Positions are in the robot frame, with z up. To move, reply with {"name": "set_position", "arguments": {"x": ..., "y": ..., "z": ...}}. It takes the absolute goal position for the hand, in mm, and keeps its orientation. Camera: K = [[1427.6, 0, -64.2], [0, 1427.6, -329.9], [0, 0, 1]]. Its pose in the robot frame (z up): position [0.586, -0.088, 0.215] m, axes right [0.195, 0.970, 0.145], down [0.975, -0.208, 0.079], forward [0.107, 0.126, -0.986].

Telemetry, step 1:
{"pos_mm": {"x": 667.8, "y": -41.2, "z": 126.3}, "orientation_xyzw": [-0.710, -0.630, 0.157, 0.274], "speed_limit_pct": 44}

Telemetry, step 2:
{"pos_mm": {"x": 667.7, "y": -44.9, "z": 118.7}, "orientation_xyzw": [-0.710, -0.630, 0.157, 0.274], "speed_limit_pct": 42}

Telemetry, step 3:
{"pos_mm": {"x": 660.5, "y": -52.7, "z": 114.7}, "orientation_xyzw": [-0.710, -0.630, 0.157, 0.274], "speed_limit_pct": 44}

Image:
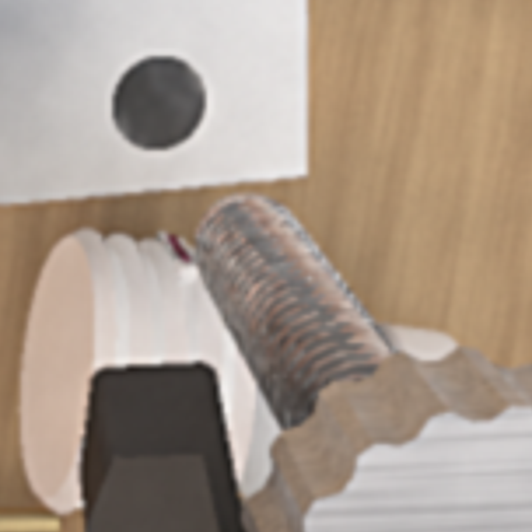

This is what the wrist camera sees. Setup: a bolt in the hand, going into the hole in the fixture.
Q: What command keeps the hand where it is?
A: {"name": "set_position", "arguments": {"x": 660.5, "y": -52.7, "z": 114.7}}

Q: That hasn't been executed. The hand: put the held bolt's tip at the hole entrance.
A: {"name": "set_position", "arguments": {"x": 656.7, "y": -52.2, "z": 83.9}}

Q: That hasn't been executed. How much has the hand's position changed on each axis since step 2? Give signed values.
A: {"x": -7.2, "y": -7.8, "z": -4.0}

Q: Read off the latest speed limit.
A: 44%
